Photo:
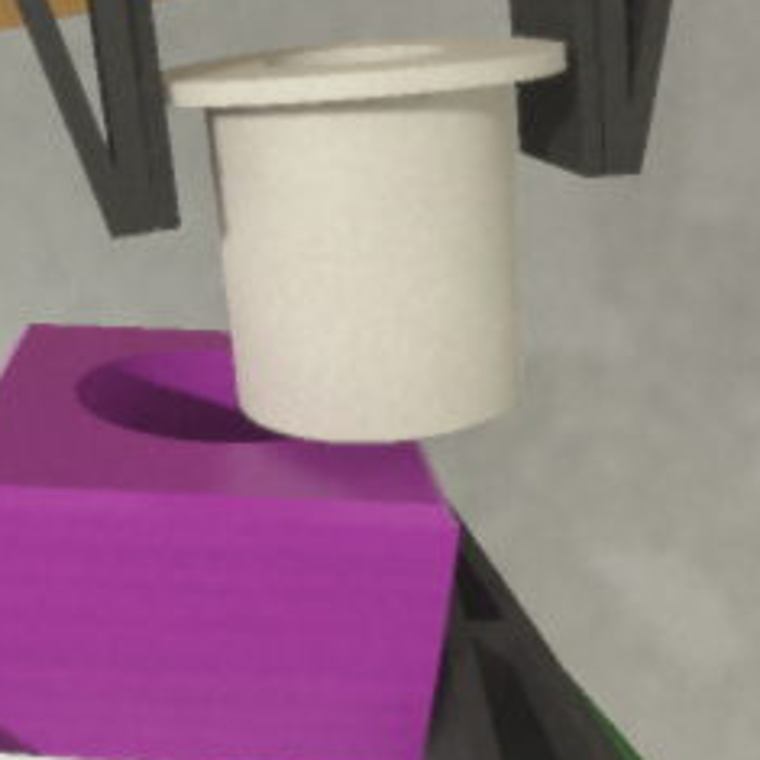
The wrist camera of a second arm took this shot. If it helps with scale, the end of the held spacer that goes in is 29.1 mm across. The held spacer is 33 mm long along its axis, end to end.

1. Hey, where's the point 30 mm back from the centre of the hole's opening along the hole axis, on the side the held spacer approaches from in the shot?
(228, 106)
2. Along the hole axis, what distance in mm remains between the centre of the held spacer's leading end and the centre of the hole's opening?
3.5 mm
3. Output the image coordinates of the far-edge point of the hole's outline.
(226, 351)
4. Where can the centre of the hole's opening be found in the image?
(215, 391)
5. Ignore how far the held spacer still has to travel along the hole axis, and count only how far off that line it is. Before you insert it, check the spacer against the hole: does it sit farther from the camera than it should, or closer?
Closer
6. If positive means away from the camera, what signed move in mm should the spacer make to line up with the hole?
+4.0 mm
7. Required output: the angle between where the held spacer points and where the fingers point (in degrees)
0
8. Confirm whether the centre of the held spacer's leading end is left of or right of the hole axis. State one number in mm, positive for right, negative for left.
17.1
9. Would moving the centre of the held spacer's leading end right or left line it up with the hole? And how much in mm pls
17.1 mm left
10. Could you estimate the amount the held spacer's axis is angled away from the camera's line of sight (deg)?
69
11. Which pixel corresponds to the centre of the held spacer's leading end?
(381, 384)
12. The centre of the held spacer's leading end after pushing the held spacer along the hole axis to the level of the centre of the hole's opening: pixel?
(378, 416)
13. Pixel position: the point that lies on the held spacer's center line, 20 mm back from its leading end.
(366, 190)
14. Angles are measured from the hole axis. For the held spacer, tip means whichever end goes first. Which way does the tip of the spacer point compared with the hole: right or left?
Right
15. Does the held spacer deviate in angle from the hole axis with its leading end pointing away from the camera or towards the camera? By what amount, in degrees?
2° away
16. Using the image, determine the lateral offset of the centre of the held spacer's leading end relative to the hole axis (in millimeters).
17.6
